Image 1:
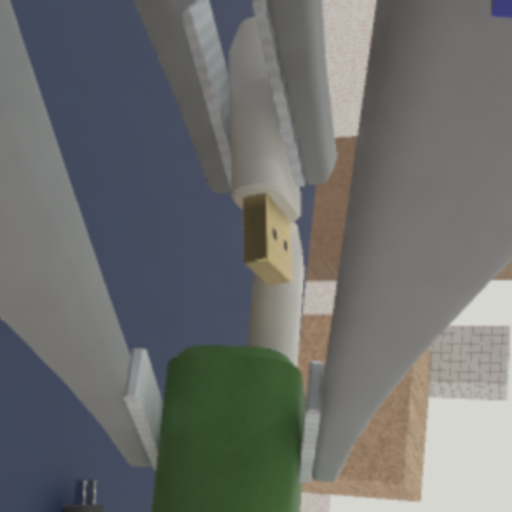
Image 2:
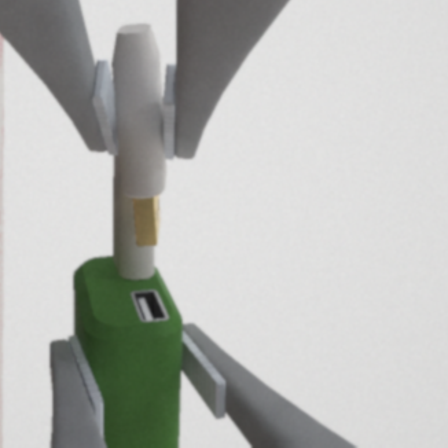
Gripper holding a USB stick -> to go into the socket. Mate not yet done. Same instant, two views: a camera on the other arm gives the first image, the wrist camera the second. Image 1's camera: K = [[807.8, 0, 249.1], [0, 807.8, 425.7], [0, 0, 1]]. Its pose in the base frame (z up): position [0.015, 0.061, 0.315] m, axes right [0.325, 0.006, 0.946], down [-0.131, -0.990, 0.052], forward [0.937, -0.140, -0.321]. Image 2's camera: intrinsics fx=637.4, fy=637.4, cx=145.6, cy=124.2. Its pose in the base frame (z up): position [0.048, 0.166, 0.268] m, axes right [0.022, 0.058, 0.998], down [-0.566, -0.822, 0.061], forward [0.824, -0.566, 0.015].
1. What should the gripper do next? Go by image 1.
Tilt the USB stick's back end 6° right and 3° to the far side, pivoting on its tip. Roll it 16° counterclockwise, as seen from its back end. Move the USB stick 1.5 mm to the near side. Then push it straight in.
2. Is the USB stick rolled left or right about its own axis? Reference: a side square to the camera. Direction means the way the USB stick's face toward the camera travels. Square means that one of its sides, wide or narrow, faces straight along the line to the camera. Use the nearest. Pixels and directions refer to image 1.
left
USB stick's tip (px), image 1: [268, 273]
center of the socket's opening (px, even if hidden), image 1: [260, 361]
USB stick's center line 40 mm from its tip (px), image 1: [263, 64]
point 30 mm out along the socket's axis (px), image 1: [273, 198]
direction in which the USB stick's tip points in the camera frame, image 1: [0.02, 0.98, -0.18]
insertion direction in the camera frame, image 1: [-0.08, 0.97, -0.23]
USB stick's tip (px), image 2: [149, 233]
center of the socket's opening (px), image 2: [149, 305]
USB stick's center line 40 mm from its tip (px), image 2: [136, 55]
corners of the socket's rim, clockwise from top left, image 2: [133, 293], [154, 291], [166, 318], [143, 320]
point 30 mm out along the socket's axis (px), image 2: [151, 177]
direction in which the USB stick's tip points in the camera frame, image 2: [0.07, 0.95, 0.30]
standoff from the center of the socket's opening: 16.5 mm
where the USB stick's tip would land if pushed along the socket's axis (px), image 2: [147, 302]
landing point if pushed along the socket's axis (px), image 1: [261, 364]
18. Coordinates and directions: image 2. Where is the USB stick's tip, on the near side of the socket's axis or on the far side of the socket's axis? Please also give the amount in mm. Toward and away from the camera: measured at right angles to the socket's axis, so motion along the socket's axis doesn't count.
far side, 1.5 mm
